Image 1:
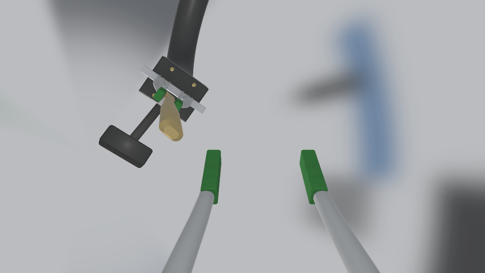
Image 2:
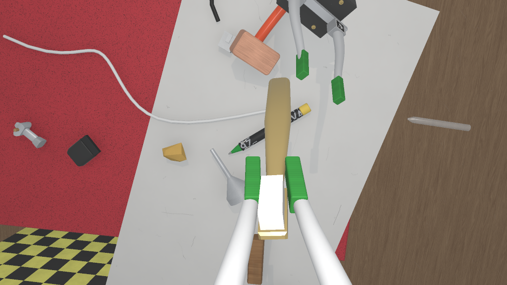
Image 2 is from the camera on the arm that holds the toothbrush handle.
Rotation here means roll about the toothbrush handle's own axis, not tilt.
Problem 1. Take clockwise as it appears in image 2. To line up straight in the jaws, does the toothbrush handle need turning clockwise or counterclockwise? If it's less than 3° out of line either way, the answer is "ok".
Clockwise
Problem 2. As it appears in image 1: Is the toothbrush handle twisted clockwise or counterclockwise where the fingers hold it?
Clockwise
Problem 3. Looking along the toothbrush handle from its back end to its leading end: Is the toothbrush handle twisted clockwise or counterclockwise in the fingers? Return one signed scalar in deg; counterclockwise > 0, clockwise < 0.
7.6
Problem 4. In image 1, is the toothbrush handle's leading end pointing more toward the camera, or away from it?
Toward
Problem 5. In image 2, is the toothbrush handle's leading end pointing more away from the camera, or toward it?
Away
